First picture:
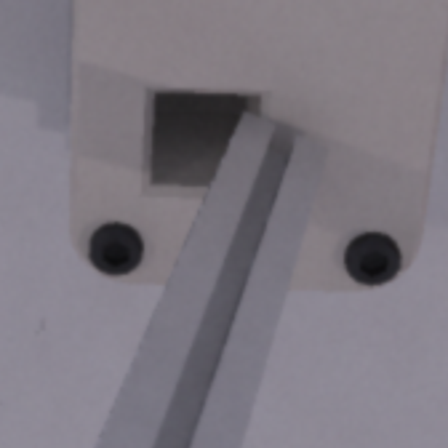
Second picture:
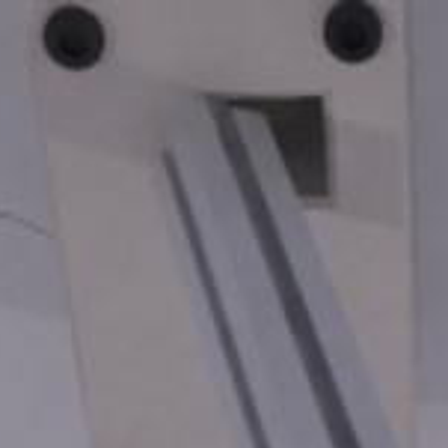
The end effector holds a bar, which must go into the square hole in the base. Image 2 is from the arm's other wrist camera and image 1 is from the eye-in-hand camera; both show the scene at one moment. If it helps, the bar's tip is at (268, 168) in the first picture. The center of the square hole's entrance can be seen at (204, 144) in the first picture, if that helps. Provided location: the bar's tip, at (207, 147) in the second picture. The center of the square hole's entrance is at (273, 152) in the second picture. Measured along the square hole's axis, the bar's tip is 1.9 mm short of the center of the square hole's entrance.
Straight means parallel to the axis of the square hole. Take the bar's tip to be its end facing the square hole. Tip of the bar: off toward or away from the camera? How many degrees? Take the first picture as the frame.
Away, 6°
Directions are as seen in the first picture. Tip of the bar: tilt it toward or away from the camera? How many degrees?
Toward, 6°
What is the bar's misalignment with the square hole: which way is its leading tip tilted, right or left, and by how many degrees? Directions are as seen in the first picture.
Right, 11 degrees
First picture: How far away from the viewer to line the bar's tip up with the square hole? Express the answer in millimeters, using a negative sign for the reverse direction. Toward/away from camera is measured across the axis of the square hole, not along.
-2.7
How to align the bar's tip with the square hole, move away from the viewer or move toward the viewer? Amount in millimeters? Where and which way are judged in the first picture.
toward, 2.7 mm
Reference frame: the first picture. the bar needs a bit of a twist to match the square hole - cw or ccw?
ccw
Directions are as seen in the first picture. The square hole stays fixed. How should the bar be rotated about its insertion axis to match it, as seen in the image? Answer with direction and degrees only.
counterclockwise 19 degrees
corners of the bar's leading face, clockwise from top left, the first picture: (244, 110), (329, 149), (291, 224), (208, 186)
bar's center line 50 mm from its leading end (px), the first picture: (183, 398)
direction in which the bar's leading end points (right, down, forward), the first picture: [0.28, -0.42, 0.86]
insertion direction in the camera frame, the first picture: [0.08, -0.50, 0.86]
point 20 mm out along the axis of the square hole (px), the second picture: (270, 238)
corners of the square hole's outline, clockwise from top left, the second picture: (214, 102), (323, 99), (329, 200), (224, 203)
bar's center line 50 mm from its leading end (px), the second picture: (303, 417)
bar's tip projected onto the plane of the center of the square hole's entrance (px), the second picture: (208, 139)
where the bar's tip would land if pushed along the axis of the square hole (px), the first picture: (267, 160)
